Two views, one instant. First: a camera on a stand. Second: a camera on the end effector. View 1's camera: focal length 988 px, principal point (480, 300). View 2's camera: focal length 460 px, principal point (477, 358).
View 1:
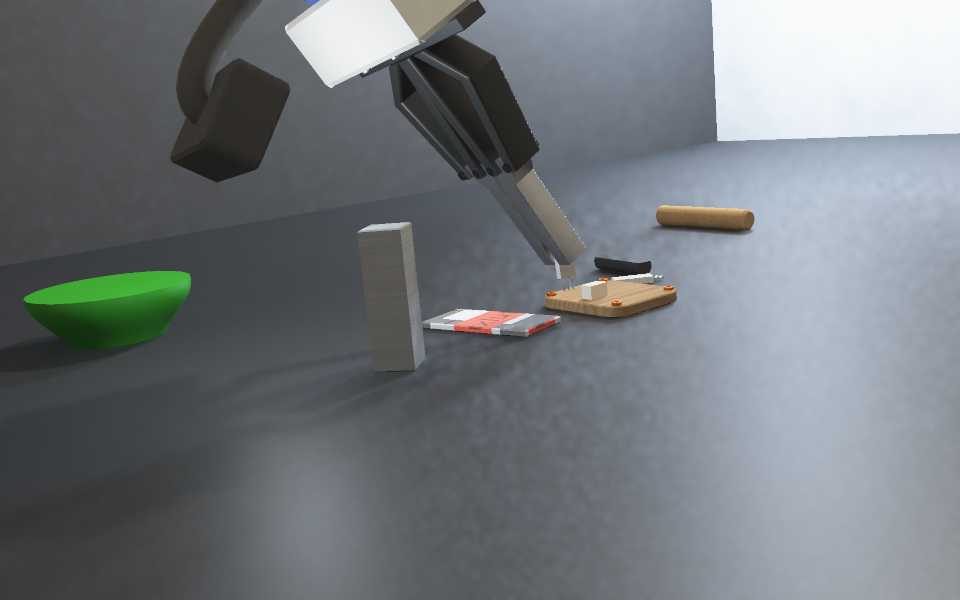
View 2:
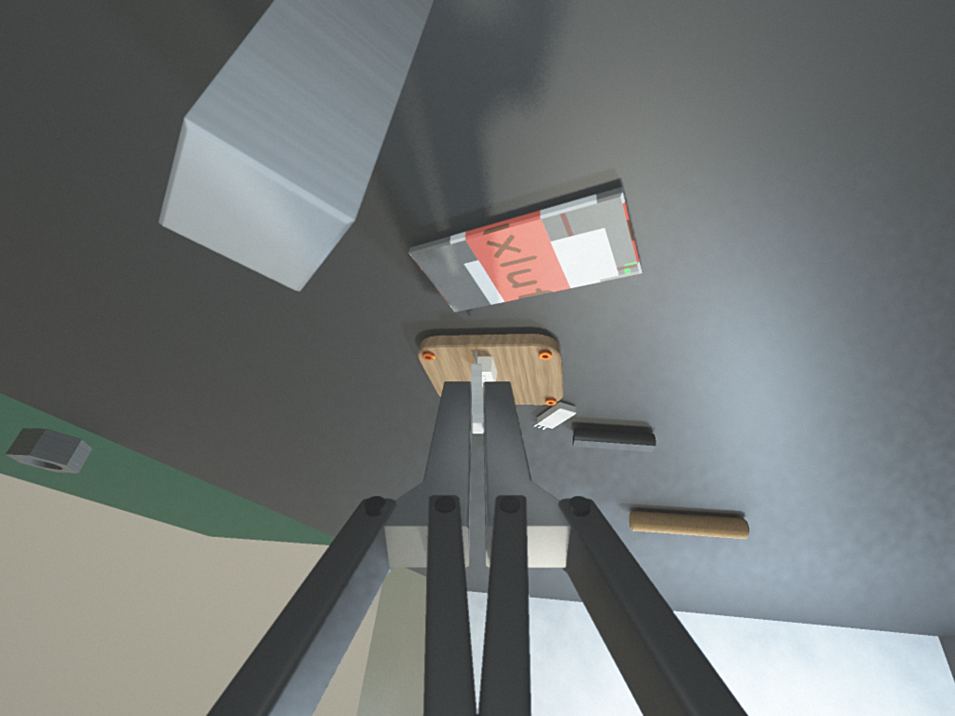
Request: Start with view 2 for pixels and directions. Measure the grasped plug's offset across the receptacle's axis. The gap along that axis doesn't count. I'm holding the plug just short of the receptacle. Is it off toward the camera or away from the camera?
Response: It's off toward the camera.
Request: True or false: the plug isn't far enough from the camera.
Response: True
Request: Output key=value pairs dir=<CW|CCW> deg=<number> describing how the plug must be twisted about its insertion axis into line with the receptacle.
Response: dir=CCW deg=11
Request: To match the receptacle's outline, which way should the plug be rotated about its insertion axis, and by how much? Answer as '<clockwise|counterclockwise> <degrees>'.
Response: counterclockwise 11
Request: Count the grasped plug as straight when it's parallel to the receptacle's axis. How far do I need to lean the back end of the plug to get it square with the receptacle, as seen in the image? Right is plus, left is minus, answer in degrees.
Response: -7°
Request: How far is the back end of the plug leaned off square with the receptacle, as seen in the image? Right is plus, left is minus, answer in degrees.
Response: 7°
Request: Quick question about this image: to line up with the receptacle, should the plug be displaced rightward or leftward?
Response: It should be displaced rightward.
